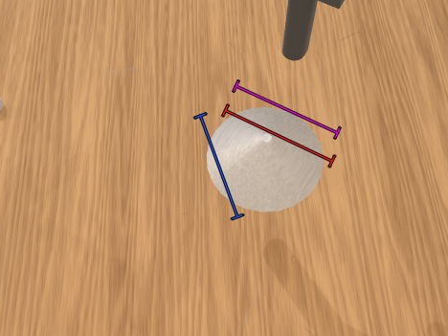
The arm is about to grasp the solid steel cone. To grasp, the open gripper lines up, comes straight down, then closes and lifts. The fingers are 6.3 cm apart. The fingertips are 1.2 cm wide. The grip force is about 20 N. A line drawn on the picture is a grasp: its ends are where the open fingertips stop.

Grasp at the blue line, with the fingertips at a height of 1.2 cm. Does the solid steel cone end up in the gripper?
No.
